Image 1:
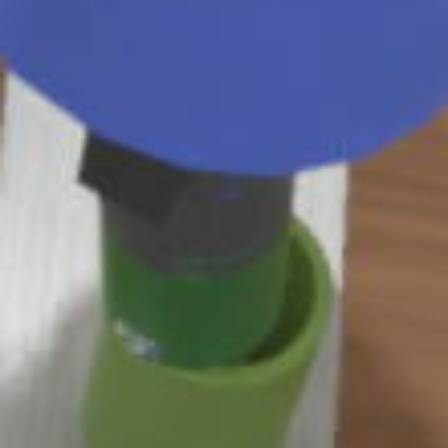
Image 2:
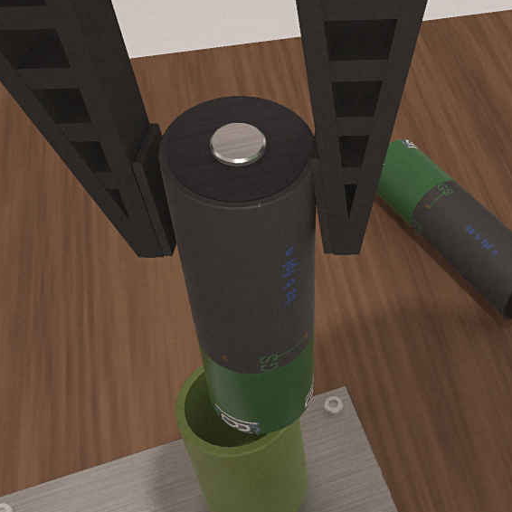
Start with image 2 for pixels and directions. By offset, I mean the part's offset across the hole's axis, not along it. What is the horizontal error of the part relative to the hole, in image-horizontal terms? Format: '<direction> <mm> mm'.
right 5.9 mm

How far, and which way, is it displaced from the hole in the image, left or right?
5.9 mm right

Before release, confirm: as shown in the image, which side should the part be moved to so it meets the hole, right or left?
Left

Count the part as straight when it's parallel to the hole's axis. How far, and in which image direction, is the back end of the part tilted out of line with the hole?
2° to the right

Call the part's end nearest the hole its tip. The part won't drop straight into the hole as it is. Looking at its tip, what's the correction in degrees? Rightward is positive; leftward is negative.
+2°

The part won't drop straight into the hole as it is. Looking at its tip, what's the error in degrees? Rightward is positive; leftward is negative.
-2°

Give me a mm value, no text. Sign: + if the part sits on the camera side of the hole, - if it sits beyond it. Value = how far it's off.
4.2

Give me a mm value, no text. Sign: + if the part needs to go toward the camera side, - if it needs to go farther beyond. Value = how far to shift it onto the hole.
-4.2

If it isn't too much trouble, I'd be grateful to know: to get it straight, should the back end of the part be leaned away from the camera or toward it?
Away

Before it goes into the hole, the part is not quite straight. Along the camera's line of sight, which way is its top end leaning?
Toward the camera

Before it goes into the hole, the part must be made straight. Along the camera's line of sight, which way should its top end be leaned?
Away from the camera
